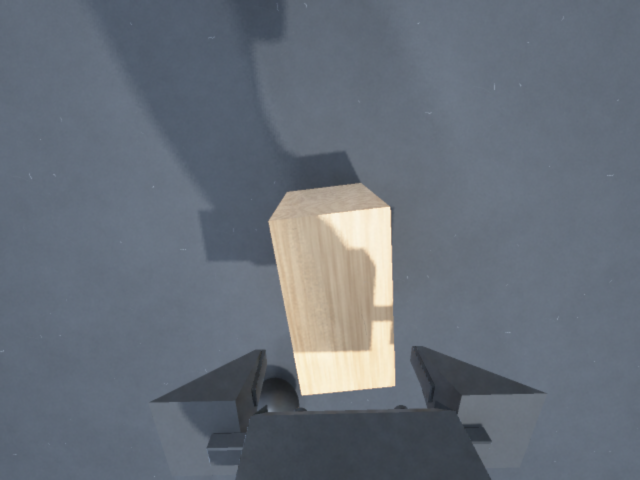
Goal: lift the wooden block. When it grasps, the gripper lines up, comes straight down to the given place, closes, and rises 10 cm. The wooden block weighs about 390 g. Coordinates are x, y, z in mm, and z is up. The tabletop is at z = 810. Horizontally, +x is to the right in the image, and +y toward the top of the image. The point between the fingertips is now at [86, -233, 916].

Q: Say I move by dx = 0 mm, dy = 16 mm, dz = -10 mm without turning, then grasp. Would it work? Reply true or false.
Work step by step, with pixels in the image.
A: Open fingertips: [268, 320] and [408, 317]
Their height above the table: 96 mm
Way in: clear.
Between the pads: nothing. They close 7 mm short of it.
Answer: false

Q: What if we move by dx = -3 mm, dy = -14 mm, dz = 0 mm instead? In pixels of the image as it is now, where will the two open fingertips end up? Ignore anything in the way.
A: [263, 376] and [402, 373]

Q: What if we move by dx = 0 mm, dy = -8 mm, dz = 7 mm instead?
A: [265, 378] and [413, 374]
